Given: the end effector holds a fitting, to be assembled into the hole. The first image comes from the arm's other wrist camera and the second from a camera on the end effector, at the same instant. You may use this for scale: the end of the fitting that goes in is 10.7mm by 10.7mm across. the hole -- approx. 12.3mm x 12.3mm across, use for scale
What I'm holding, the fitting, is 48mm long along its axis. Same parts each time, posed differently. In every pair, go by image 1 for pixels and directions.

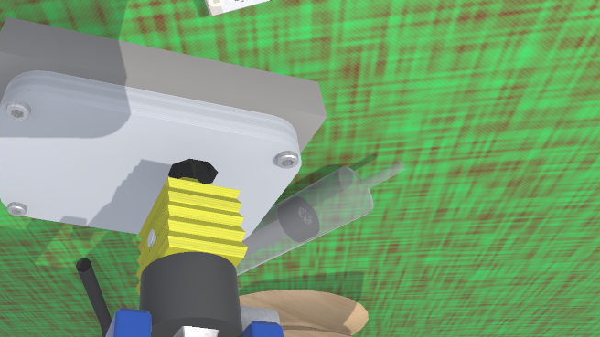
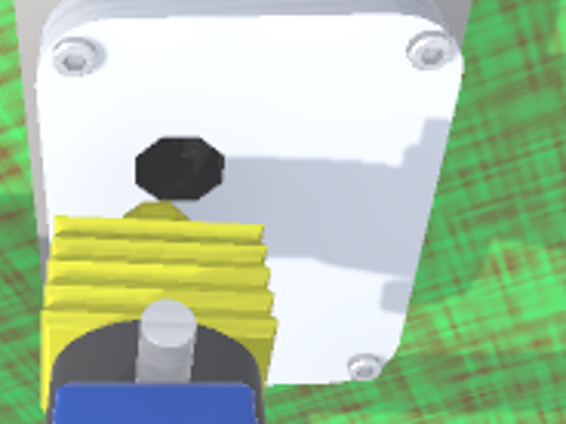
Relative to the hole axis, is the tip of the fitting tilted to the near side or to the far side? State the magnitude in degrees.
1° to the far side
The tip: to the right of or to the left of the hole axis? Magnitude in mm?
2 mm left
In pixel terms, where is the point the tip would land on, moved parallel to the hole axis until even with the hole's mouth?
(186, 164)

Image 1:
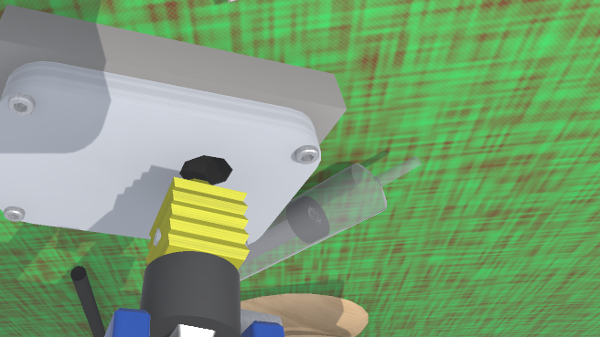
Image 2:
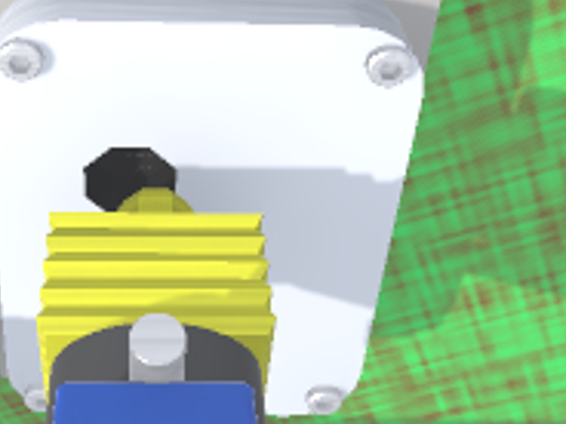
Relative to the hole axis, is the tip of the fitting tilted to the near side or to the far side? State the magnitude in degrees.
2° to the far side
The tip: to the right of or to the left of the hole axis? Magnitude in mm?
3 mm left
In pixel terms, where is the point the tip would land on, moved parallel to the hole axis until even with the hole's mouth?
(195, 178)

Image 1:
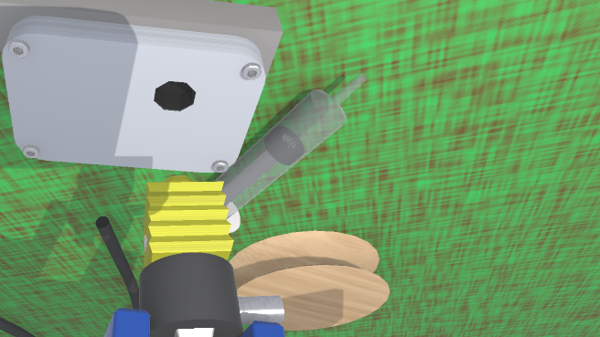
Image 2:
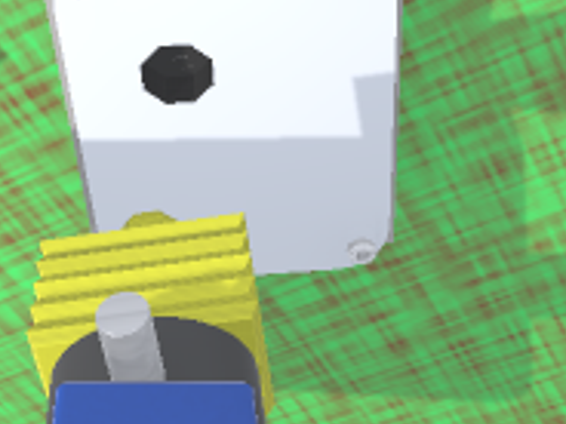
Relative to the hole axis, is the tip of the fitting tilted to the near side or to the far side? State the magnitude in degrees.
2° to the near side
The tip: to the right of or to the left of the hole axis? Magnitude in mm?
1 mm right
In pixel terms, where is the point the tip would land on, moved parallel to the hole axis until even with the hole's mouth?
(176, 87)
